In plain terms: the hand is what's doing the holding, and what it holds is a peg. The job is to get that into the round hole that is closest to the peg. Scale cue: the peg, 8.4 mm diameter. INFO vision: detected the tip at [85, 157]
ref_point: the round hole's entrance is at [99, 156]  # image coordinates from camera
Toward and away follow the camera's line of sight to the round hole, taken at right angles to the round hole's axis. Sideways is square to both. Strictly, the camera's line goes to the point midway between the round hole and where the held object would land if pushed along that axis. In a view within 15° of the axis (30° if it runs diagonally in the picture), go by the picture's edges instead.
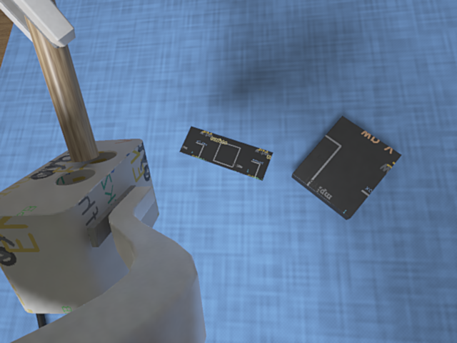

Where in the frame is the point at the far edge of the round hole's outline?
[97, 152]

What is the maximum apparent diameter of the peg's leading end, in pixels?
28 px

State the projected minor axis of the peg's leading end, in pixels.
6 px

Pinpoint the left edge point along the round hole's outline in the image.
[82, 161]

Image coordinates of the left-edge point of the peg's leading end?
[71, 160]

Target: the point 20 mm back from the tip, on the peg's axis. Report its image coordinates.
[66, 95]

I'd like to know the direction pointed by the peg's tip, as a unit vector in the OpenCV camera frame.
[0.10, 0.93, 0.37]

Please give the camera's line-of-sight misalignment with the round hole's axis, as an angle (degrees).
72 deg

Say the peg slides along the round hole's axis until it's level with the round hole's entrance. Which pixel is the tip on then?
[87, 162]

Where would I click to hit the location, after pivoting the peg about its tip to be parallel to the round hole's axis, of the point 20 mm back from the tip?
[65, 95]

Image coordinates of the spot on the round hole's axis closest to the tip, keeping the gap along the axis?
[98, 152]

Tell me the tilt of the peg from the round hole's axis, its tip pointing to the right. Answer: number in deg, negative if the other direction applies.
-1

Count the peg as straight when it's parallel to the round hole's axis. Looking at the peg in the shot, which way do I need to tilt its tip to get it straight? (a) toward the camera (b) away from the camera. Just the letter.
b

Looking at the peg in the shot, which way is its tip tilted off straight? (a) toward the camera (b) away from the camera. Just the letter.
a

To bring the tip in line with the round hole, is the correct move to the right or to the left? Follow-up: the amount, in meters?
right, 0.004 m

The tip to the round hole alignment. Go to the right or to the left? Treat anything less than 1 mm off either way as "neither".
right
